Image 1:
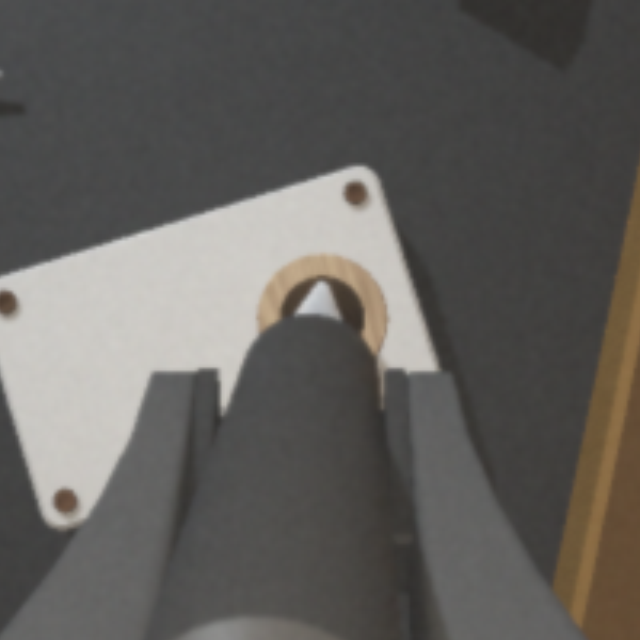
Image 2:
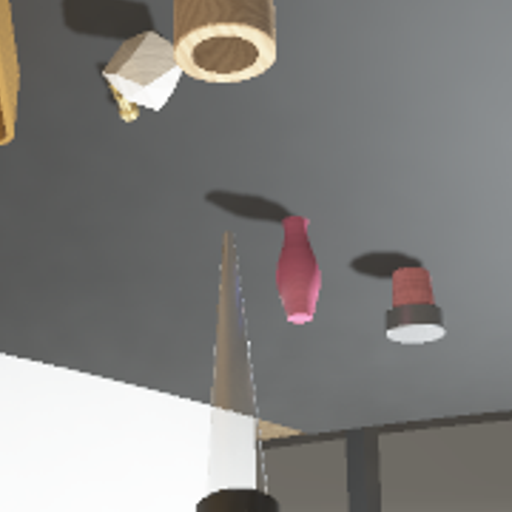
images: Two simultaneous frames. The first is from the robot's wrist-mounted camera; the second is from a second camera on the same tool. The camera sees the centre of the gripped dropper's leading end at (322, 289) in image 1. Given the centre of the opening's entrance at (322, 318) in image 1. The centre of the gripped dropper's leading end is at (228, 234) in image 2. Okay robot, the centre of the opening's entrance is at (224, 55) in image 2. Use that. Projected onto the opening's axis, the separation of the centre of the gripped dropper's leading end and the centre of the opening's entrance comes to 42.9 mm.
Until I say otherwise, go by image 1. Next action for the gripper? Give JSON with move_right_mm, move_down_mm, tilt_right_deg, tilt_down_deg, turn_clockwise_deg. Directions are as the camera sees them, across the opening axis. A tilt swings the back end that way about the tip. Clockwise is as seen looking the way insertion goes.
{"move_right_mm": -0.1, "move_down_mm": -1.5, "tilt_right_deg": 1, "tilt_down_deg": -17, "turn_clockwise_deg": 0}
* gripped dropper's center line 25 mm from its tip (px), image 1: (317, 325)
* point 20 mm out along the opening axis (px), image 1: (322, 301)
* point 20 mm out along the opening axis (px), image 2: (226, 133)
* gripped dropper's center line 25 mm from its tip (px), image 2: (232, 346)
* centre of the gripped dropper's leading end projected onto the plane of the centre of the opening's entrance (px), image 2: (223, 50)
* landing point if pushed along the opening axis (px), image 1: (322, 327)
